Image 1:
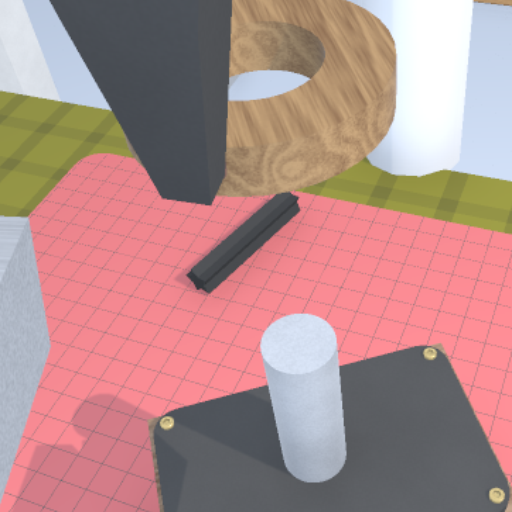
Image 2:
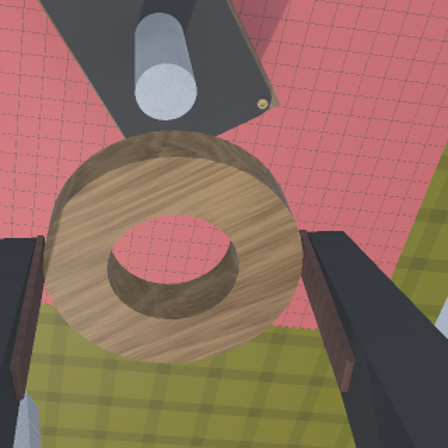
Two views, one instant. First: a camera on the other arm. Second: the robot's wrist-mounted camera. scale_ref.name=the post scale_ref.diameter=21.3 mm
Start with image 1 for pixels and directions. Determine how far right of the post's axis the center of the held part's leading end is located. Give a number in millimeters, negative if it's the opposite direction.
-0.8
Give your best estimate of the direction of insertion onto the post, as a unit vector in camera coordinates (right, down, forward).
[0.07, 0.67, 0.74]
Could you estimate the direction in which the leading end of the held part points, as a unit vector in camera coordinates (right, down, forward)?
[0.07, 0.67, 0.74]
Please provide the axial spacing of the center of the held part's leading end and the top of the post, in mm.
80.1 mm
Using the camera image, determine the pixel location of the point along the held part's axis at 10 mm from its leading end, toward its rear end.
(253, 63)
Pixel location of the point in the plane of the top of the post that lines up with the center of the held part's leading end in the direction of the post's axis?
(296, 351)
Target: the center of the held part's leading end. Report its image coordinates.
(259, 108)
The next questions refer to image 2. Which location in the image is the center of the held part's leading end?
(170, 236)
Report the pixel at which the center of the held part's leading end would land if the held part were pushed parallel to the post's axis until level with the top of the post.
(157, 93)
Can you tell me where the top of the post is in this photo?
(166, 92)
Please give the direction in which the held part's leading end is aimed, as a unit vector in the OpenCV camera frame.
[-0.02, -0.43, 0.90]
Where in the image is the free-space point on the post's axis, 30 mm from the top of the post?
(170, 132)
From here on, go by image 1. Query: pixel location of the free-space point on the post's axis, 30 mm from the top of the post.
(287, 269)
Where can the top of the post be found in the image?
(298, 342)
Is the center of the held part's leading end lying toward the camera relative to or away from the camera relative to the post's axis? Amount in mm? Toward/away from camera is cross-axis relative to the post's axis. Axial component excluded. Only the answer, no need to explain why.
toward, 2.8 mm
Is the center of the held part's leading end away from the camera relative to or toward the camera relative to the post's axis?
toward
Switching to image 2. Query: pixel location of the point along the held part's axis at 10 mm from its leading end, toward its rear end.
(172, 266)
